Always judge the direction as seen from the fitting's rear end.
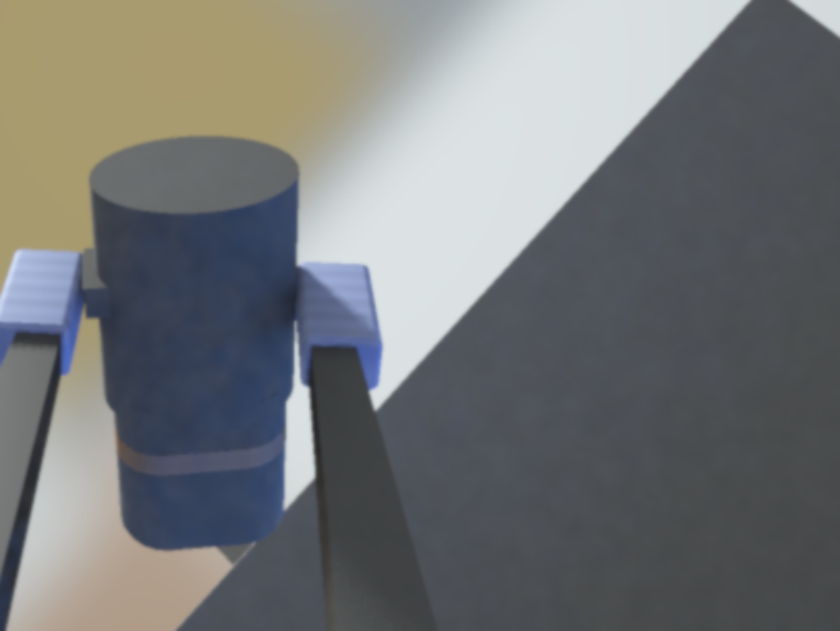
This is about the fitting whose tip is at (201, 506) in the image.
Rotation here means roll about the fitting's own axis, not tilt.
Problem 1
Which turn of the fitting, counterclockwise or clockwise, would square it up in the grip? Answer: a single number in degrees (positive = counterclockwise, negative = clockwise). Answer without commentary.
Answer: -8

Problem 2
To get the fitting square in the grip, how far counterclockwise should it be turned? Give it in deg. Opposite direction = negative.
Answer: -8
